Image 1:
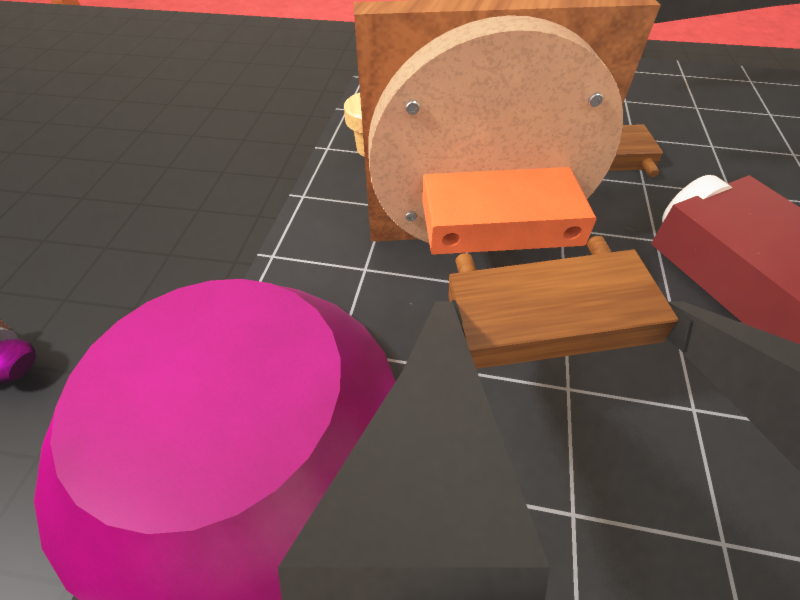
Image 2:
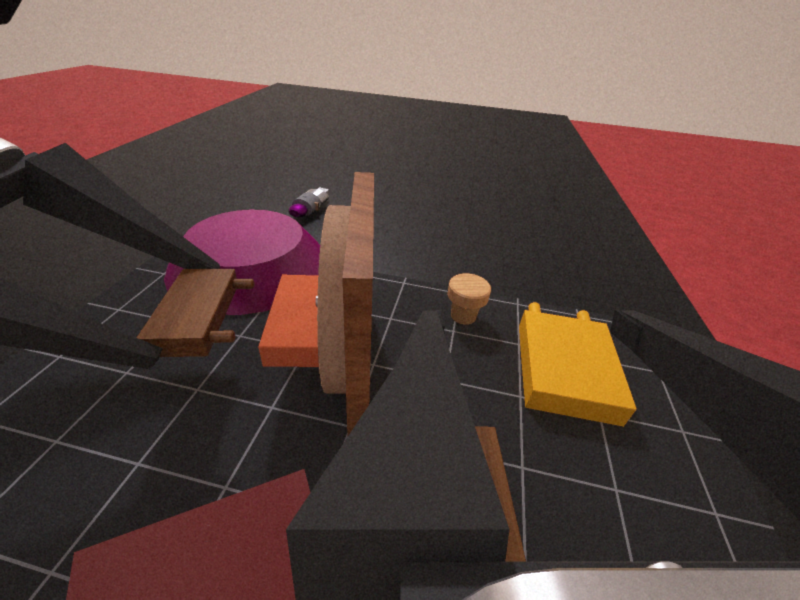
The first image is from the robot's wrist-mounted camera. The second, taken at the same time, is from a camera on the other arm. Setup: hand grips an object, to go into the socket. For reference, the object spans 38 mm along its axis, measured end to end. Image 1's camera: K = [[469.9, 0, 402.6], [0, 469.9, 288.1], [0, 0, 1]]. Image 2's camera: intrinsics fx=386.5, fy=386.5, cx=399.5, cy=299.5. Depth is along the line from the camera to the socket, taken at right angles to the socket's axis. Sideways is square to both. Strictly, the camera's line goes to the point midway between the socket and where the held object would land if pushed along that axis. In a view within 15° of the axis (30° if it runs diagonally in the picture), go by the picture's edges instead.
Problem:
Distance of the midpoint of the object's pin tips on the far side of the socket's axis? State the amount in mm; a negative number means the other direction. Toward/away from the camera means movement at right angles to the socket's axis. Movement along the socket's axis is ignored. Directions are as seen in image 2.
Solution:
-5.5
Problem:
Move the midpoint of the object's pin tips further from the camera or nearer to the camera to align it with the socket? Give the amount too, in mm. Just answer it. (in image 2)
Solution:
5.5 mm further
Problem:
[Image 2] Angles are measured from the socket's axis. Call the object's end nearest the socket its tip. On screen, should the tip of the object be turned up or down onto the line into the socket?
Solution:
down
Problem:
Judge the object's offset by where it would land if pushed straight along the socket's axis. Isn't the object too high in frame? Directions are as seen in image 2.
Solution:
Yes
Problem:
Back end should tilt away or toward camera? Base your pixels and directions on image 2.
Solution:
away
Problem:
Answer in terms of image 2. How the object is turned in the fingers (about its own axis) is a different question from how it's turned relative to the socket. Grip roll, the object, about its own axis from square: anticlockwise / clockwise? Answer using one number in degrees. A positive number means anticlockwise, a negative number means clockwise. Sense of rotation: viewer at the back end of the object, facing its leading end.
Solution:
3
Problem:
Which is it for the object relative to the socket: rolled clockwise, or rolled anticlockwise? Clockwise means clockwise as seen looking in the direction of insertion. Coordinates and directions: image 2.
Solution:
Anticlockwise
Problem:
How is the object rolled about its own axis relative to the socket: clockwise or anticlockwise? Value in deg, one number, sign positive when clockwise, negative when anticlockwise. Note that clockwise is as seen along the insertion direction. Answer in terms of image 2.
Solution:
-3
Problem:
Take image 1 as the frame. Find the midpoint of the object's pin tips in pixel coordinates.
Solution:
[529, 249]
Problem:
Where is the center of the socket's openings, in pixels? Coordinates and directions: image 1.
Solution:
[512, 236]
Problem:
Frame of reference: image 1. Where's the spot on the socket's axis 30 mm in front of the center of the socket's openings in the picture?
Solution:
[533, 302]
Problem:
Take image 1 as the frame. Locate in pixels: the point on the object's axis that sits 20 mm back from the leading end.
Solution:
[549, 296]
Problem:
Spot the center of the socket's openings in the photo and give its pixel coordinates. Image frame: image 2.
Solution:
[273, 316]
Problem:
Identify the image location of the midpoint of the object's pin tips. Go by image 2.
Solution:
[244, 307]
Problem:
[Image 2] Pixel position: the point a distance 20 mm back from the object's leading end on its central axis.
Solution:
[202, 308]
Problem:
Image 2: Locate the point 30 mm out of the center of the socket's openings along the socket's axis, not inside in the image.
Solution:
[214, 315]
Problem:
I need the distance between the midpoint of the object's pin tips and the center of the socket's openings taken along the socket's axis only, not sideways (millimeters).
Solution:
13.2
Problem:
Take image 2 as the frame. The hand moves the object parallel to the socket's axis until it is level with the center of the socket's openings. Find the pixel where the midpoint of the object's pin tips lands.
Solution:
[271, 308]
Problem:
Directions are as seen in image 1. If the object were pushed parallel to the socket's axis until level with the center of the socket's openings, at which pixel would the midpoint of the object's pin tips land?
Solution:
[519, 222]
